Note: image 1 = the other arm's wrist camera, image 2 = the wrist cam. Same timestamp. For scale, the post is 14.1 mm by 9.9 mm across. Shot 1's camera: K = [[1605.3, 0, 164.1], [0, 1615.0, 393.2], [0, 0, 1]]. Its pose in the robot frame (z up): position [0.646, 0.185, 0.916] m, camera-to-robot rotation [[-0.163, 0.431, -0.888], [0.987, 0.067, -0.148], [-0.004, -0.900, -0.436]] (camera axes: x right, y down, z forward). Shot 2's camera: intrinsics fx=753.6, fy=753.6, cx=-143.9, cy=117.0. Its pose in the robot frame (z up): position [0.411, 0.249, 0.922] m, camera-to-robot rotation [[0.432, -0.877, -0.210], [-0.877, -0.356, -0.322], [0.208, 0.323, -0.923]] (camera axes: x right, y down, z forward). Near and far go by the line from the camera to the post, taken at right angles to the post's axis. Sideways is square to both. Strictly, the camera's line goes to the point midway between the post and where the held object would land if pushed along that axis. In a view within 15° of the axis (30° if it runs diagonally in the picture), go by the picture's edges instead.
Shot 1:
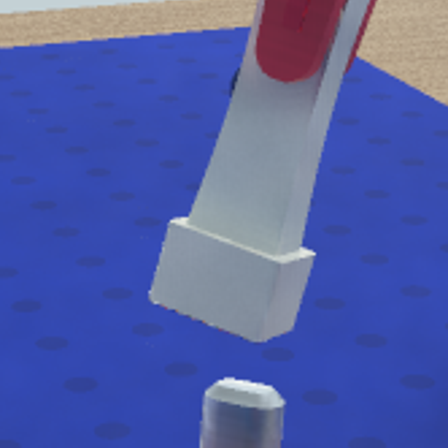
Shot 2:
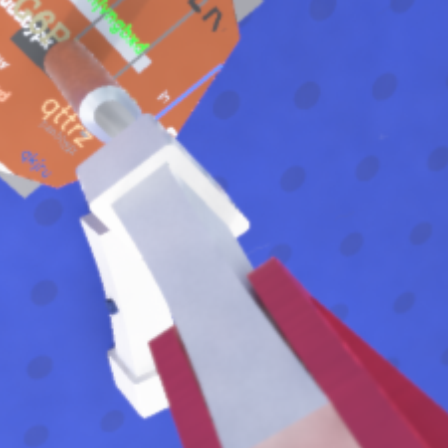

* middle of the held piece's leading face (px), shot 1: (220, 315)
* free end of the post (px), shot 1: (245, 386)
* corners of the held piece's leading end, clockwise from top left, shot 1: (145, 300), (186, 288), (293, 330), (257, 345)
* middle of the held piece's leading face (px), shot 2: (146, 178)
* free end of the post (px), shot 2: (114, 120)
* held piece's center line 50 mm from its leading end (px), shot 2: (254, 359)
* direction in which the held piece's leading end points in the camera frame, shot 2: [0.09, -0.37, 0.92]
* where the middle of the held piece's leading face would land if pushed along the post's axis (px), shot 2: (124, 149)
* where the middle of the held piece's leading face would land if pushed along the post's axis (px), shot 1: (215, 375)
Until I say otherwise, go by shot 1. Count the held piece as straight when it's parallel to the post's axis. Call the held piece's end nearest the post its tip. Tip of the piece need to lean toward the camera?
Yes
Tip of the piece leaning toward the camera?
No
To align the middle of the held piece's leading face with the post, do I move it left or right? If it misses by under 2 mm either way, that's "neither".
right
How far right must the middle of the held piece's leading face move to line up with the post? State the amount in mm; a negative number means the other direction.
5
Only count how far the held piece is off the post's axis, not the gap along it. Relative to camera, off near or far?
Far
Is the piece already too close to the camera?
No
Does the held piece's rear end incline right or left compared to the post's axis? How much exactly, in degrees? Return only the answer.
right, 10.6°
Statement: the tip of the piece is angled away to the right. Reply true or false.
false
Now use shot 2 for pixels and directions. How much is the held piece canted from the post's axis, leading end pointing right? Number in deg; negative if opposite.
3.2
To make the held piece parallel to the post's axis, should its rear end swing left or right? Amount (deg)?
right, 3.2°
